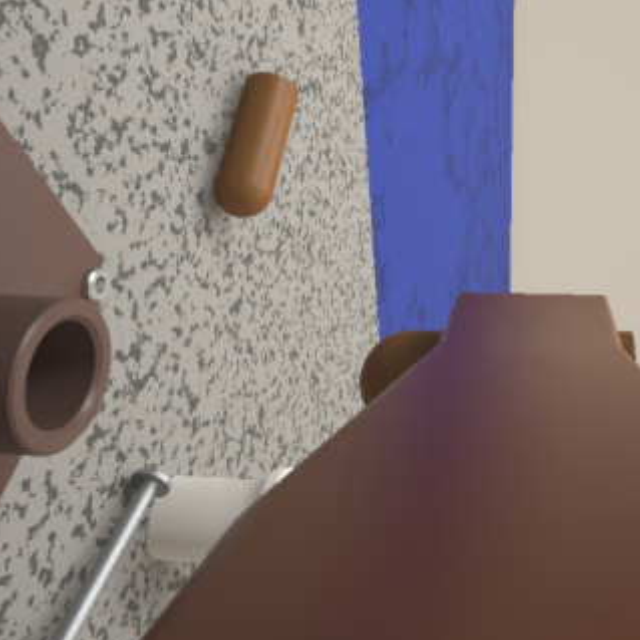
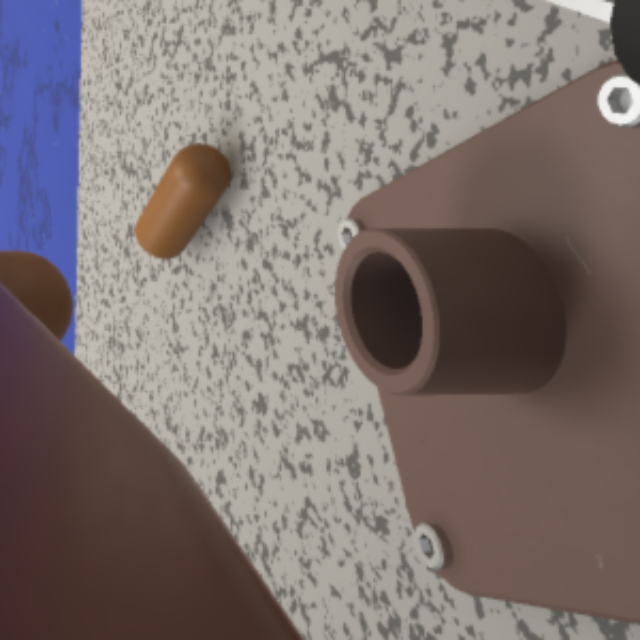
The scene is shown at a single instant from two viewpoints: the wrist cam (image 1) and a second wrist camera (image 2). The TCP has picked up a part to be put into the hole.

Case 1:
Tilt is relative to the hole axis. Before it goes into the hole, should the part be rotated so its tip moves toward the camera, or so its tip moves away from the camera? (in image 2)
It should be rotated so its tip moves away from the camera.
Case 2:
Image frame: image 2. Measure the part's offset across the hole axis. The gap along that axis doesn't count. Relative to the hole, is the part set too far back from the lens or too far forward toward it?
Too far back from the lens, 2.3 mm.
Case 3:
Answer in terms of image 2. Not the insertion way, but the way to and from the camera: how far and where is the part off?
2.3 mm too far from the camera
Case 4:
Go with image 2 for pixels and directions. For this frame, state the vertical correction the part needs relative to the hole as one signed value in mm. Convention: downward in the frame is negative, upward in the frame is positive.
-1.1 mm
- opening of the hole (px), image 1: (66, 375)
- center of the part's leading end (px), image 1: (361, 380)
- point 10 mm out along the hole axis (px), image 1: (140, 378)
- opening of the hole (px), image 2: (379, 309)
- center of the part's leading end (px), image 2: (70, 302)
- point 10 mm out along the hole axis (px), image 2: (302, 310)
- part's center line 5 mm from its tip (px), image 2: (31, 303)
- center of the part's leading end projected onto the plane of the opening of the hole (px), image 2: (367, 301)
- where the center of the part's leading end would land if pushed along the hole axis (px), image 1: (79, 366)
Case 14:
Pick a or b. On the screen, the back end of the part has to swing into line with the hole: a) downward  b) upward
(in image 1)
a
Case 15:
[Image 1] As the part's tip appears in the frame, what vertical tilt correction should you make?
Tip tilted up
